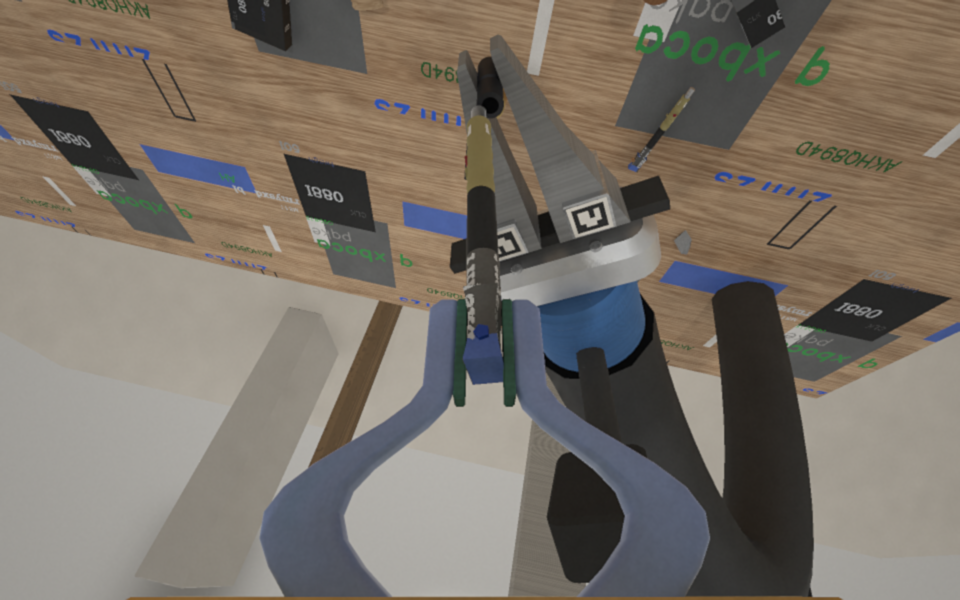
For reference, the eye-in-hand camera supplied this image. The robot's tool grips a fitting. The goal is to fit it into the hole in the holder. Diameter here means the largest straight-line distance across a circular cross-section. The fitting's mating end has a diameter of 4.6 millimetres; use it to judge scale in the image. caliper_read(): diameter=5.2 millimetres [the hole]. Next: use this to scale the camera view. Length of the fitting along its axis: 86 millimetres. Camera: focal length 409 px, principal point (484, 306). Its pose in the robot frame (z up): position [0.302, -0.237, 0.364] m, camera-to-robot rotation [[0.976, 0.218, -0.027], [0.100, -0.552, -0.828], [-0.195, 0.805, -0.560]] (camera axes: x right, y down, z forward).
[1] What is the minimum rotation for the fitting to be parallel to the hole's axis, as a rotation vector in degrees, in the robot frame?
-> [0, -1, 0]
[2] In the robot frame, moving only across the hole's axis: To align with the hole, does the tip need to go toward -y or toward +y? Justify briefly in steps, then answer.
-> Move to the right ≈ 3.5 mm, along [0.98, 0.10, -0.20]
Move away from the viewer ≈ -2.0 mm, along [0.10, -0.99, 0.01]
y: 3.5 × 0.1 + -2.0 × -0.99 = 2.3 mm
Answer: +y
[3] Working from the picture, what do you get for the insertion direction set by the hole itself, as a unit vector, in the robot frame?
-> [-0.19, -0.03, -0.98]
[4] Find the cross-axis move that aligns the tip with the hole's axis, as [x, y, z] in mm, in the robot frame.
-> [3.2, 2.3, -0.7]
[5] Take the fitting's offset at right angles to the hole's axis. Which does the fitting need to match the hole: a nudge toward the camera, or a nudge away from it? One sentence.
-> It needs a nudge toward the camera.
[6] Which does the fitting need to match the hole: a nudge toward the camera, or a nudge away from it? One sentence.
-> It needs a nudge toward the camera.
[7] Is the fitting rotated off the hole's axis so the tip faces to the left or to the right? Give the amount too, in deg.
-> 1 degree left
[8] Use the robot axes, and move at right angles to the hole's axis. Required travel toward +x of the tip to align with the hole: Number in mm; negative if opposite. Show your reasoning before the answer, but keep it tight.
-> Move to the right ≈ 3.5 mm, along [0.98, 0.10, -0.20]
Move away from the viewer ≈ -2.0 mm, along [0.10, -0.99, 0.01]
x: 3.5 × 0.98 + -2.0 × 0.1 = 3.2 mm
Answer: +3.2
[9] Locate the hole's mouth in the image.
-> (490, 105)
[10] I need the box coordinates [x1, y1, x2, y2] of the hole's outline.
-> [481, 97, 499, 114]
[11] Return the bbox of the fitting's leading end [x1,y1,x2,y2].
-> [470, 105, 486, 119]
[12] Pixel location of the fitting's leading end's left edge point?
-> (470, 112)
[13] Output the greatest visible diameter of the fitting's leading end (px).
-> 15
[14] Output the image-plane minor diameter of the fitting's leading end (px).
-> 14
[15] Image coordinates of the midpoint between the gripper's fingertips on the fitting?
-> (484, 304)
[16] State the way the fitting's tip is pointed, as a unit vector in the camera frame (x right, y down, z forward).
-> [-0.02, -0.82, 0.58]
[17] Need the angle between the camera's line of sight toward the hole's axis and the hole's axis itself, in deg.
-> 29
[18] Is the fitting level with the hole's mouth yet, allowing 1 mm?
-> Yes
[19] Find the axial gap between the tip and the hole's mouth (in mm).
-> 0.2
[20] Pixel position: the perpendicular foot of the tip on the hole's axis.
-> (490, 106)
